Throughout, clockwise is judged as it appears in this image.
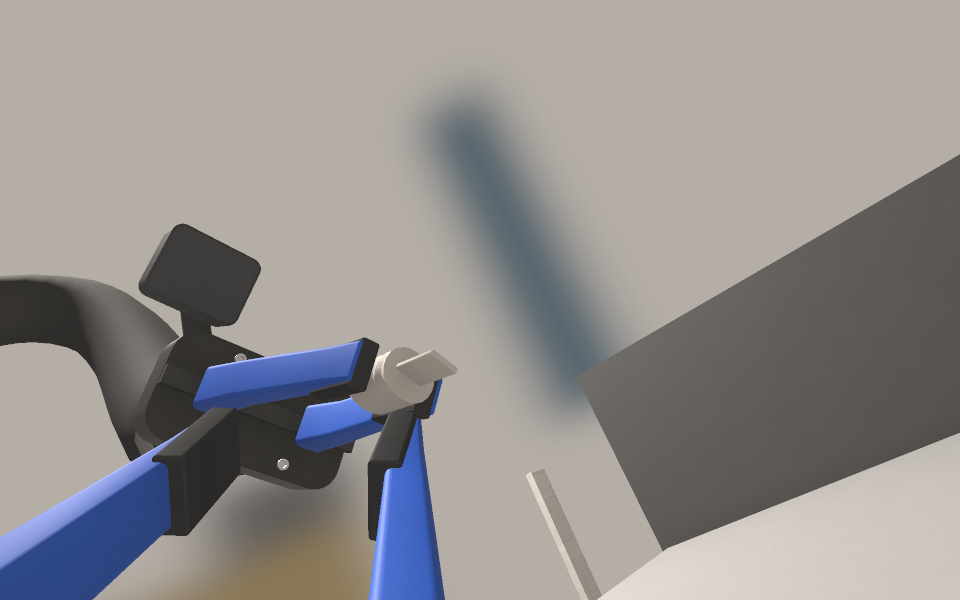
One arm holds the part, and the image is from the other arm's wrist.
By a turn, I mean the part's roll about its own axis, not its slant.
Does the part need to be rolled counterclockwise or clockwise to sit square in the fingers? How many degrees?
counterclockwise, 13°
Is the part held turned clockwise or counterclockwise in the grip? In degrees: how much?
clockwise, 13°
